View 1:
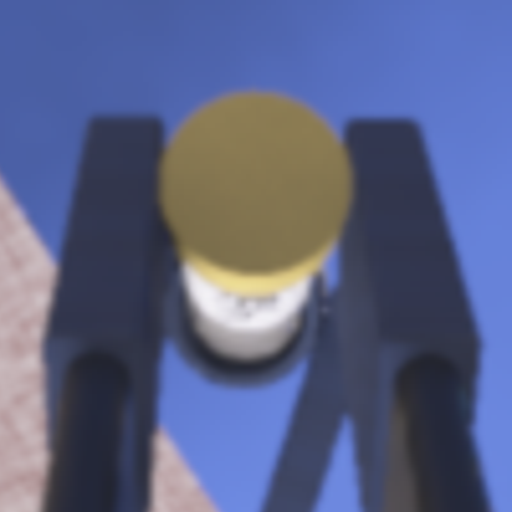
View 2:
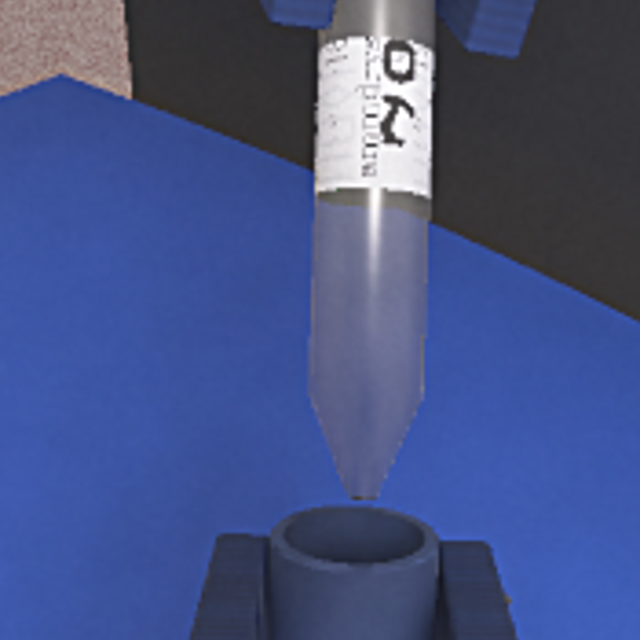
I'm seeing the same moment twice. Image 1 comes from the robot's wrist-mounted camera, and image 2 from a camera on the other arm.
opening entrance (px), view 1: [242, 313]
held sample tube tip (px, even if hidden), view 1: [244, 318]
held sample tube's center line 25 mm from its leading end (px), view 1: [247, 287]
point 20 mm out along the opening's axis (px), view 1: [231, 327]
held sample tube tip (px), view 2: [362, 498]
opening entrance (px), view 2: [354, 535]
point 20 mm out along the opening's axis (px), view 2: [360, 387]
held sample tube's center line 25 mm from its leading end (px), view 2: [368, 305]
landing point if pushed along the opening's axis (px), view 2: [360, 535]
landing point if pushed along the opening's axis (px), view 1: [247, 315]

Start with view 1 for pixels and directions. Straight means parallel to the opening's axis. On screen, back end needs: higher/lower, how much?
Lower, 15°

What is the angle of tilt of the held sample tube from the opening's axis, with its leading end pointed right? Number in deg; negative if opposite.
-5

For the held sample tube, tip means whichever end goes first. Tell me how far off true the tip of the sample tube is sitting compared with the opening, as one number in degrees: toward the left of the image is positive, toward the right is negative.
5°
